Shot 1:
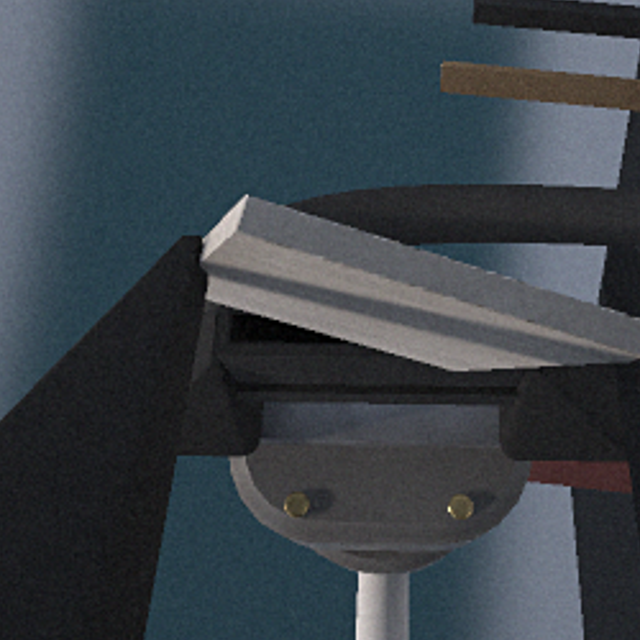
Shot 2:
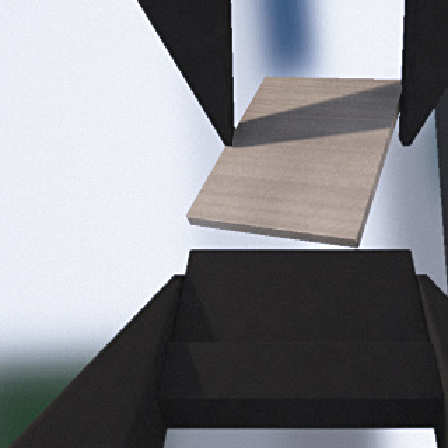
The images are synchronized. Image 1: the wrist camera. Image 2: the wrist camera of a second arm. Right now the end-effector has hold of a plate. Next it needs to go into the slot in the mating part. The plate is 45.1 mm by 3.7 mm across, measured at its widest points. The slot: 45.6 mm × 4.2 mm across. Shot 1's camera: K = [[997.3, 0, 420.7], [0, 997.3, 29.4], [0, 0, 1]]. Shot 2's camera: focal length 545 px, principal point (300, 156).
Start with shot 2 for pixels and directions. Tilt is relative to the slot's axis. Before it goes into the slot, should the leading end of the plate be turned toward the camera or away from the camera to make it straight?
toward
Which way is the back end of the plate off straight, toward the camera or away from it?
Toward the camera, by 10°.
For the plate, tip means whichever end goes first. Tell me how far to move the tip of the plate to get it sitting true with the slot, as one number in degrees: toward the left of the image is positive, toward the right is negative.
-18°
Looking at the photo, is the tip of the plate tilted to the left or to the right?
To the left.
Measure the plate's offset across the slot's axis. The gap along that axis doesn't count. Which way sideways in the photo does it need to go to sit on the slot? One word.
right
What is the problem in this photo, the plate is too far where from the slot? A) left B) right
A
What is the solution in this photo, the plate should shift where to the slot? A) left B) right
B
